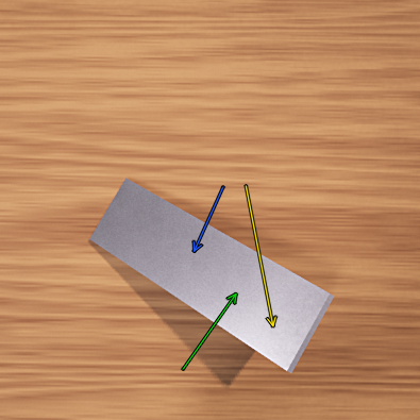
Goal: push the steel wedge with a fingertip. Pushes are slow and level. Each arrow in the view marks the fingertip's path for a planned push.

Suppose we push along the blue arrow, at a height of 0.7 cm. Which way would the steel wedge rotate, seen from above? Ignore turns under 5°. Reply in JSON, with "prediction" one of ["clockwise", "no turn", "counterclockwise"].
{"prediction": "counterclockwise"}

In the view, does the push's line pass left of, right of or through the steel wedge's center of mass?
Left of it

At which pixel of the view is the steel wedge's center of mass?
(224, 278)

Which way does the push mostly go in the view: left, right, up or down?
down

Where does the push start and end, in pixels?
From (223, 186) to (194, 251)
